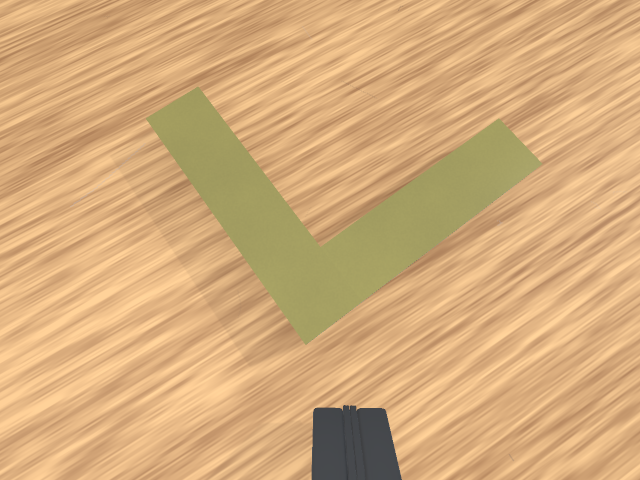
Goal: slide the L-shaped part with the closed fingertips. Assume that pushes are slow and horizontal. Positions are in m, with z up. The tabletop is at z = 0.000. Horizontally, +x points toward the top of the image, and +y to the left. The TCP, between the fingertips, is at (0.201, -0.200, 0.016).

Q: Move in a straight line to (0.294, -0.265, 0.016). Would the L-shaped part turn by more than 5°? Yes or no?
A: Yes
